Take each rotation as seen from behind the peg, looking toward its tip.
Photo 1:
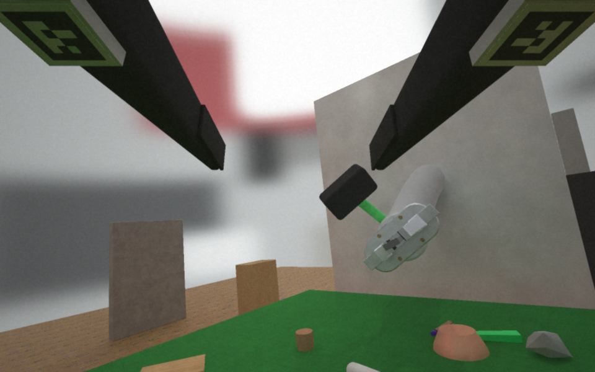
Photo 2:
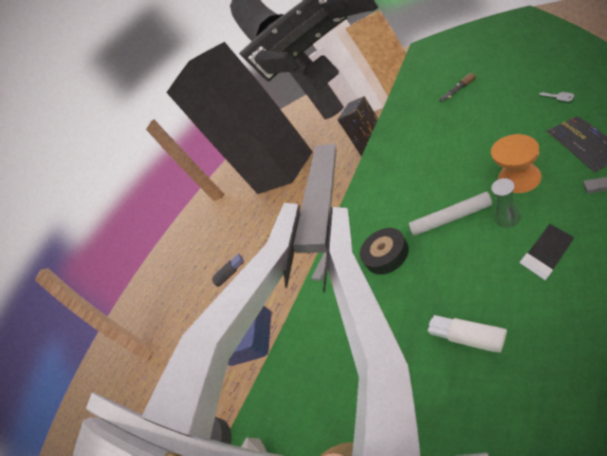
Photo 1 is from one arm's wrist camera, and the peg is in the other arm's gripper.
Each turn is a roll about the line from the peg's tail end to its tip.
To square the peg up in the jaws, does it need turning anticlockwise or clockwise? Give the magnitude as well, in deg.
clockwise, 11.2°
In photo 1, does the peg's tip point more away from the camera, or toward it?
toward
